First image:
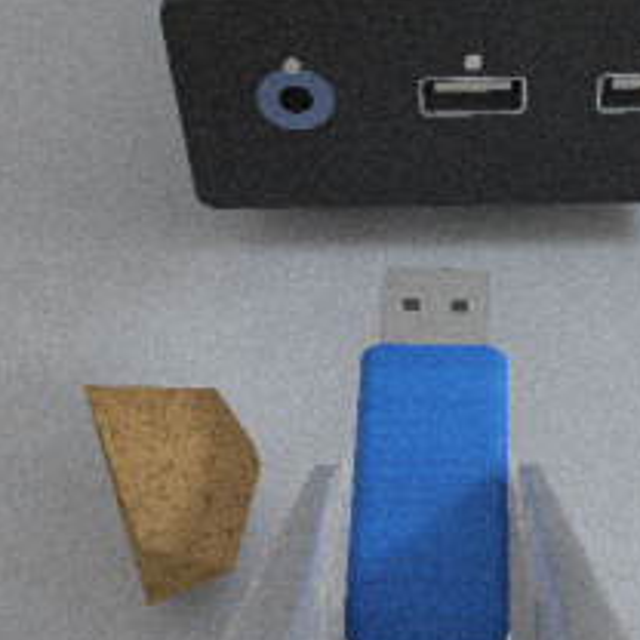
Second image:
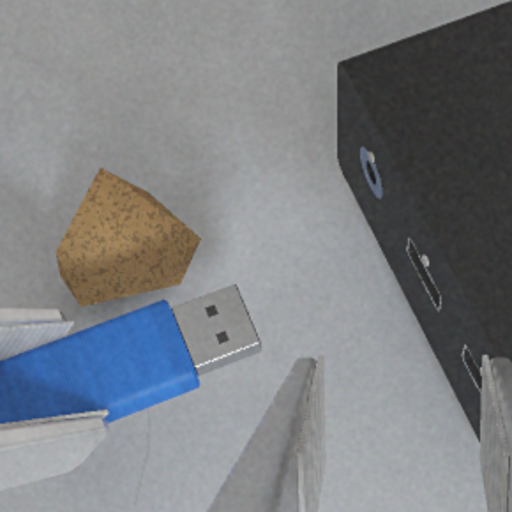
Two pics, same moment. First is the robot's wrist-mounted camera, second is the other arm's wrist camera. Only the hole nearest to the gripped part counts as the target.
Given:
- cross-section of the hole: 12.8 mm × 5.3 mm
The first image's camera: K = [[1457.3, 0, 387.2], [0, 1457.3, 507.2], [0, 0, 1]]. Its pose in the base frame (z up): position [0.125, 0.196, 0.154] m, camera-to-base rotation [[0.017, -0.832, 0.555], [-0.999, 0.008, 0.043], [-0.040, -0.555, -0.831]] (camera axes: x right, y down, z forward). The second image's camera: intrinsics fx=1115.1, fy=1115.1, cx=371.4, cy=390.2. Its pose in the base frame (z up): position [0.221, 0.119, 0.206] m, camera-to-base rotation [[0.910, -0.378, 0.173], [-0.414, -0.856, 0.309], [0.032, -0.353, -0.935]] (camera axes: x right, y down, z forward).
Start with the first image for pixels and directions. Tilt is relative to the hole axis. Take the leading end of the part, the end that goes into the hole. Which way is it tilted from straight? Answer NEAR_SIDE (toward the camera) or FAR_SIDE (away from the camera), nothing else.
NEAR_SIDE
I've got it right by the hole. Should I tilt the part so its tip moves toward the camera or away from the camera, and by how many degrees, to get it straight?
Tip away from the camera, 2°
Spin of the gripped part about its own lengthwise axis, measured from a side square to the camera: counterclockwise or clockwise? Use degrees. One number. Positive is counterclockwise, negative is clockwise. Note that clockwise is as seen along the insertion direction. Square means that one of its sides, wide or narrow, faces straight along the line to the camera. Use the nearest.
1
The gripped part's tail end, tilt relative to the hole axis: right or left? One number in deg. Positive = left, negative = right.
1
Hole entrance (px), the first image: (472, 95)
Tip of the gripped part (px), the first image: (436, 279)
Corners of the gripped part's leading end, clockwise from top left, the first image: (384, 265), (489, 267), (487, 293), (385, 291)
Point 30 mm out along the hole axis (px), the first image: (476, 270)
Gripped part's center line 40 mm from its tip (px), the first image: (427, 584)
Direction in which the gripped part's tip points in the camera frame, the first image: [0.04, -0.85, 0.53]
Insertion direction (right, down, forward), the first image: [0.02, -0.83, 0.56]
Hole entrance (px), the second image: (424, 274)
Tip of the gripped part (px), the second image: (249, 317)
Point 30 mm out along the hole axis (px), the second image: (266, 337)
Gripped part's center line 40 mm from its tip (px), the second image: (27, 402)
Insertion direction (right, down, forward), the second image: [0.91, -0.38, 0.17]
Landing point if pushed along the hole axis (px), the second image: (413, 252)
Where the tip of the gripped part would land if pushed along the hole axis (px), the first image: (436, 96)
